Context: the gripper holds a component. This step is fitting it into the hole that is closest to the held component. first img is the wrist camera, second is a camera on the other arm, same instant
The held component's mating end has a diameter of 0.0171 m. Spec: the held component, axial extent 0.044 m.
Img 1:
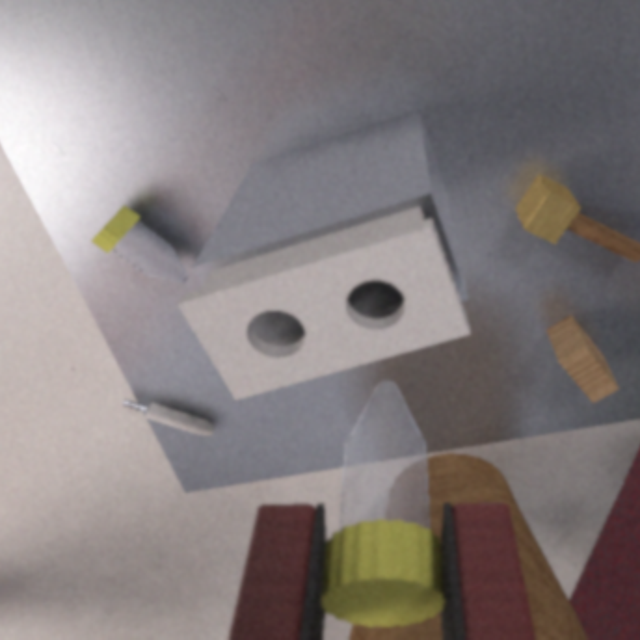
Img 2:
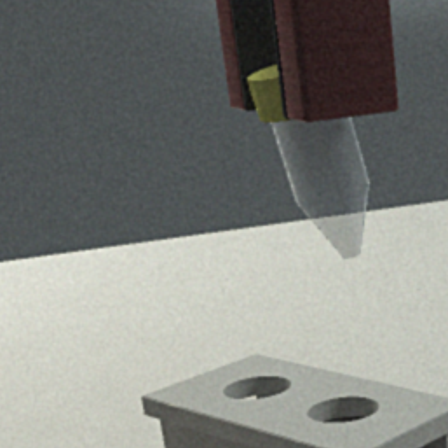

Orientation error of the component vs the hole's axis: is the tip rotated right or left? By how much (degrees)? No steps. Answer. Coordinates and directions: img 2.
Right, 10 degrees
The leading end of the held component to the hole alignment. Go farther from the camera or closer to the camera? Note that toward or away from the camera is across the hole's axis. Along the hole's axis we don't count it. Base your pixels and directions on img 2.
Farther
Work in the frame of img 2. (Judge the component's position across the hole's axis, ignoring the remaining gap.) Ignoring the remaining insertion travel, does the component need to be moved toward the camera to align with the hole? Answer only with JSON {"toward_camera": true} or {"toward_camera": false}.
{"toward_camera": false}
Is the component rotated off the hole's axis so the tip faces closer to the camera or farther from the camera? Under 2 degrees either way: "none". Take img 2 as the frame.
Farther
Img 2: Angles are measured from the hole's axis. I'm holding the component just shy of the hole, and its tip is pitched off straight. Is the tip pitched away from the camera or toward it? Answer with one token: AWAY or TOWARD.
AWAY
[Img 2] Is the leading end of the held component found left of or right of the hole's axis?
Right
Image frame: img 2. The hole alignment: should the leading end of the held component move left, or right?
Left
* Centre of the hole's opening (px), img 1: x=375, y=305
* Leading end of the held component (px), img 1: x=386, y=385
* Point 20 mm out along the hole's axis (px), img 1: x=374, y=350
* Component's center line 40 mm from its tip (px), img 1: x=383, y=579
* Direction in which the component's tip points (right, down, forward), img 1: [-0.01, -0.59, 0.81]
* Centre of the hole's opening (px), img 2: x=343, y=409
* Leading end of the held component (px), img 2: x=351, y=255
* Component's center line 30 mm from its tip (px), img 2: x=313, y=128
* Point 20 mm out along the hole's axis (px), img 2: x=334, y=331
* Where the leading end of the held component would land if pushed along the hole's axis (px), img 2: x=367, y=408
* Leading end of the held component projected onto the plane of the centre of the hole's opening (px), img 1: x=387, y=291
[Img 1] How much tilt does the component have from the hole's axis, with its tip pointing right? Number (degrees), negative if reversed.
0
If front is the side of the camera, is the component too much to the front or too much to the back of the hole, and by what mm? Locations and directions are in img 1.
Too much to the front, 5.0 mm.
